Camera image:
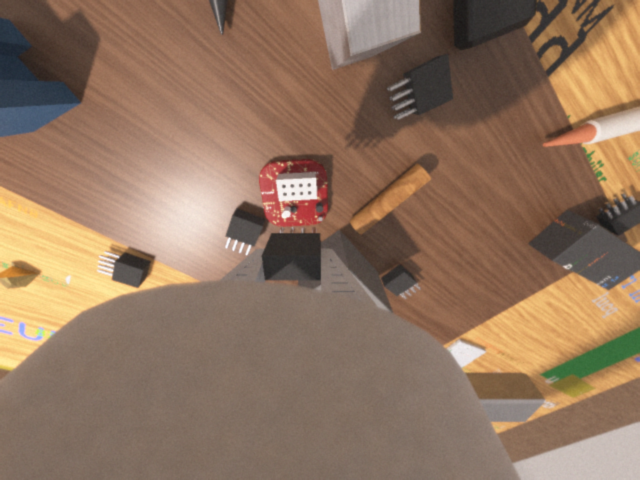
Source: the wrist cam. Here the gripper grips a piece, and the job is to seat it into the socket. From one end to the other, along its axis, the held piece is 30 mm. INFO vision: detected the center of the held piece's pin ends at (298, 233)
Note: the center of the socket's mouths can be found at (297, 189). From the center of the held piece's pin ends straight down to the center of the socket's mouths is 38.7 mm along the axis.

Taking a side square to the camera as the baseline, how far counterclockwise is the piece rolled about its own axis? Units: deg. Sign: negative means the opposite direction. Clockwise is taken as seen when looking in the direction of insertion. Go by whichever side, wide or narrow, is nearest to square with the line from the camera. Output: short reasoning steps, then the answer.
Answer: Across its tip, its midline runs from (281, 233) to (315, 233)
Square to the camera, that would run from (281, 230) to (315, 236)
So it's rolled about 12° counterclockwise
Answer: 12

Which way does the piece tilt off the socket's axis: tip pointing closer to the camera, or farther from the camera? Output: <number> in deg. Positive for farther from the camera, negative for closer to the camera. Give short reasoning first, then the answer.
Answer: Tip at (298, 233)
20 mm back along its center line: (294, 255)
If it were straight, that would be at (297, 259)
The difference has a component of 3.8 px closer to the camera
At about 1.95 px/mm, that's 3.8 / 1.95 = 1.9 mm
Its tail end leans asin(1.9 / 20) = 5° that way, so its tip points farther from the camera
Answer: 5

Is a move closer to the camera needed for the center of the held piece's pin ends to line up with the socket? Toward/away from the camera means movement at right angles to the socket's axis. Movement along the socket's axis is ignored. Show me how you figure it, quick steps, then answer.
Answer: Tip at (298, 233), socket at (297, 189)
Gap along the axis ≈ 38.7 mm
Pushed straight in, it lands at (300, 201)
Its miss has a component of 11.0 px farther from the camera
Scale that way ≈ 1.52 px/mm
Offset = 11.0 / 1.52 = 7.2 mm
Answer: Yes

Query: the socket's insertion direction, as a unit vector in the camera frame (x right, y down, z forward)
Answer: [-0.05, -0.53, 0.84]

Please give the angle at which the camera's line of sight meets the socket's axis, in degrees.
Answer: 21 deg

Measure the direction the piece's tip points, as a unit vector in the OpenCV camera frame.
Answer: [0.00, -0.44, 0.90]

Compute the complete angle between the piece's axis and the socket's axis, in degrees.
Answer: 6 deg
